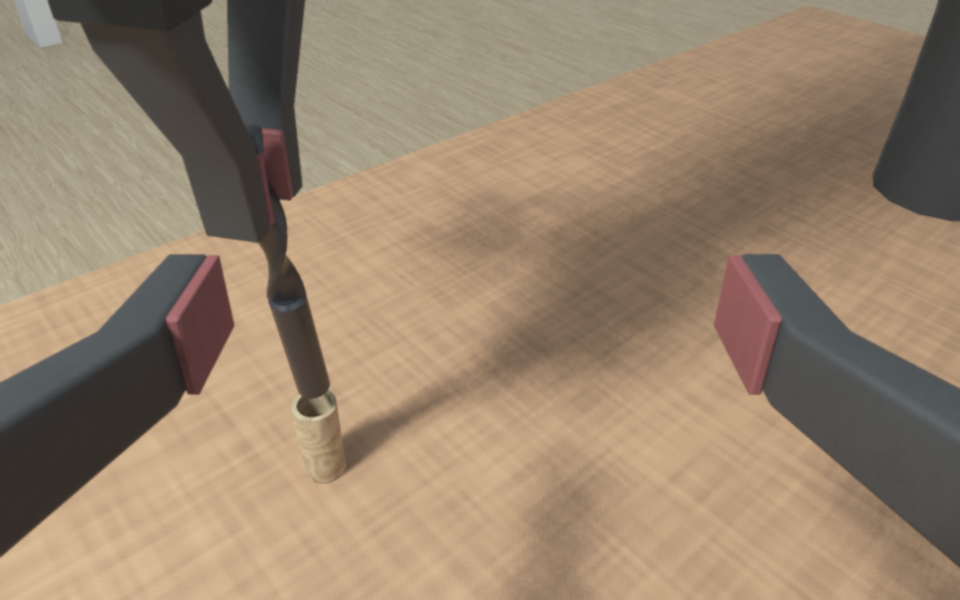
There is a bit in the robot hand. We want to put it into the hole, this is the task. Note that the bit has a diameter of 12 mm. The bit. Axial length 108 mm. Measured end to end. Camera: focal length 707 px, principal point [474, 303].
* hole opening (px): [314, 404]
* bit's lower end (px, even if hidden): [314, 387]
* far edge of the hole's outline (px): [312, 391]
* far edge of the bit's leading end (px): [312, 377]
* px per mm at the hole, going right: 2.8
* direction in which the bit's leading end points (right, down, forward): [0.01, 0.68, 0.73]
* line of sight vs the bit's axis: 38 degrees
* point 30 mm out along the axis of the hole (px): [303, 344]
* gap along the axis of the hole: 10.1 mm
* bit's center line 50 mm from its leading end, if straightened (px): [295, 277]
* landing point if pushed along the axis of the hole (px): [317, 406]
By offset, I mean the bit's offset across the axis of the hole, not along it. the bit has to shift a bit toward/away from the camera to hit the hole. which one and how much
away, 1.4 mm
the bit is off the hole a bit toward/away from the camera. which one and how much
toward, 1.4 mm
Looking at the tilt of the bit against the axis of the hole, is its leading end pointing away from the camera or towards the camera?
away
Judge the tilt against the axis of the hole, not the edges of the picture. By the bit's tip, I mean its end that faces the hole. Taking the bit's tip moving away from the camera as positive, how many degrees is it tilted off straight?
7°
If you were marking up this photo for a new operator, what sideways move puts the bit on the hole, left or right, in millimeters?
Left, 1.0 mm
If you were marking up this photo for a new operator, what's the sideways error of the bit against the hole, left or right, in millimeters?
Right, 1.0 mm
